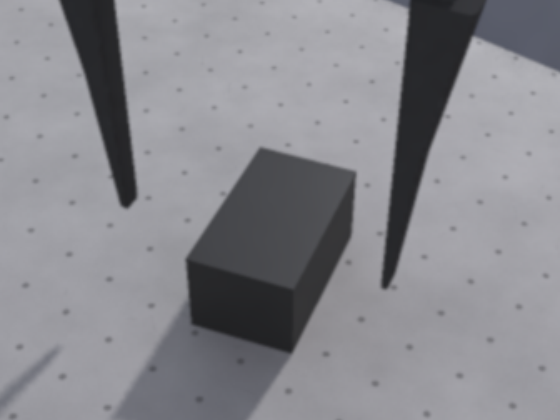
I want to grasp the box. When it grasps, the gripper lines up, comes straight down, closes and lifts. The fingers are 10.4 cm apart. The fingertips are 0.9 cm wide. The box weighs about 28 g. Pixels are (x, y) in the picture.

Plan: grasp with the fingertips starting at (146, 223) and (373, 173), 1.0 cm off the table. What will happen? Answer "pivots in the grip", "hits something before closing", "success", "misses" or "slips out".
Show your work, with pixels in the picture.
Way in: clear.
The fingers overlap it by 2.6 cm from their tips.
They meet a corner or a slope.
That's too steep for friction to hold.
Answer: slips out
